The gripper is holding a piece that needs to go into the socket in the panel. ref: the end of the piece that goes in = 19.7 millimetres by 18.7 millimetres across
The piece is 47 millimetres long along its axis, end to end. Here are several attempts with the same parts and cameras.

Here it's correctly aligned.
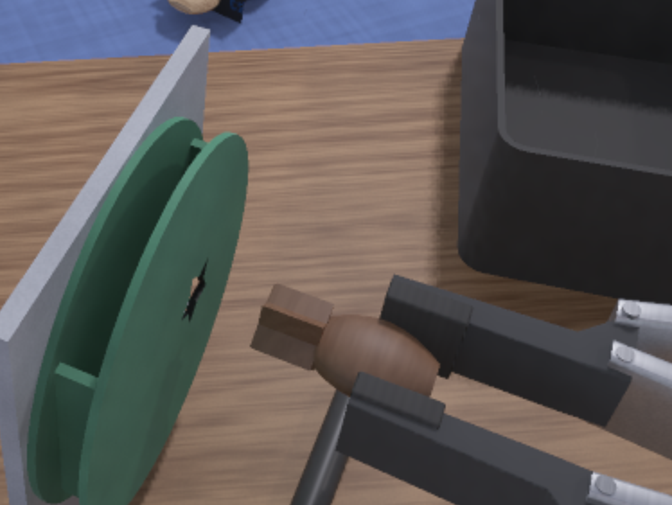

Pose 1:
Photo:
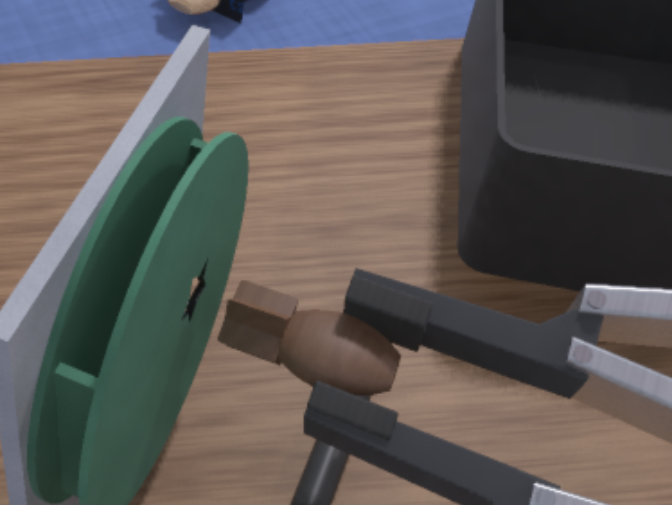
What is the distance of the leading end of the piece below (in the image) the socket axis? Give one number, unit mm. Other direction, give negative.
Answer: 2.1
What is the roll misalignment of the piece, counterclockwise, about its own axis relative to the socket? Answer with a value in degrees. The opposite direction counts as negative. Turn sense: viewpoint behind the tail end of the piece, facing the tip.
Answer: -3

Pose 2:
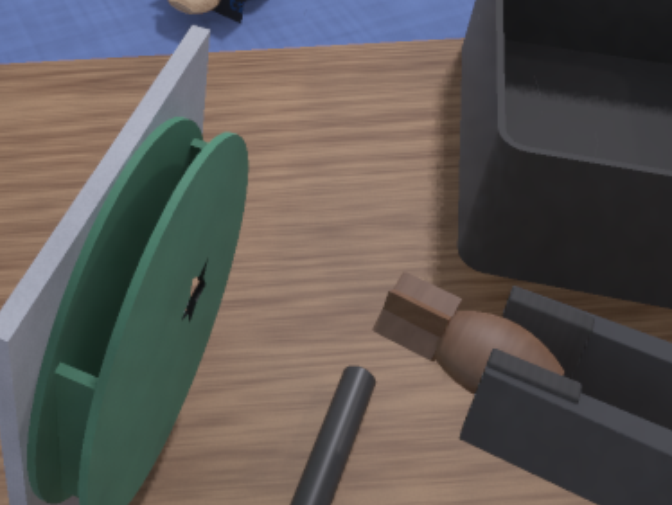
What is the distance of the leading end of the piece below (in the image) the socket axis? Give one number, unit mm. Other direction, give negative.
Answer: -15.3
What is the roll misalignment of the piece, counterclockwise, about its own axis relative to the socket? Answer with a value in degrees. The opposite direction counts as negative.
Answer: 1
